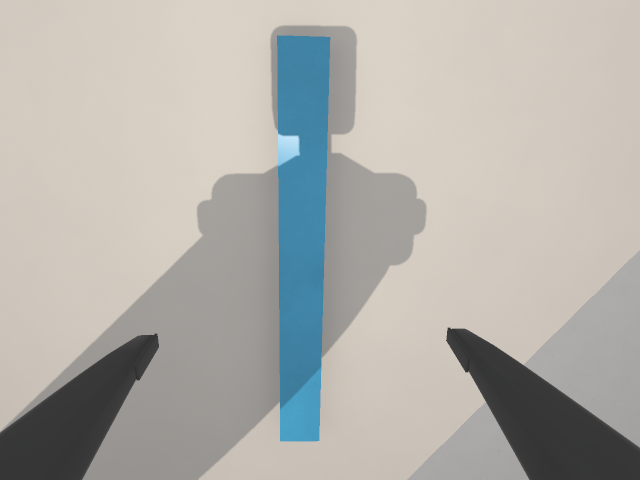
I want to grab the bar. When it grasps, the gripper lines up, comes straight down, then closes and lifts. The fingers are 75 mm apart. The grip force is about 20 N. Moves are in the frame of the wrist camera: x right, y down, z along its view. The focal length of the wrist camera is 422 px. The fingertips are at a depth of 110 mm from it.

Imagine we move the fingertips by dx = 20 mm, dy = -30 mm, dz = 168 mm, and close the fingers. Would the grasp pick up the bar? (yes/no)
no

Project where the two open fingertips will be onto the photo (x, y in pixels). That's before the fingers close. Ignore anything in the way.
(286, 232) and (400, 231)

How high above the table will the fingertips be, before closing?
4 mm
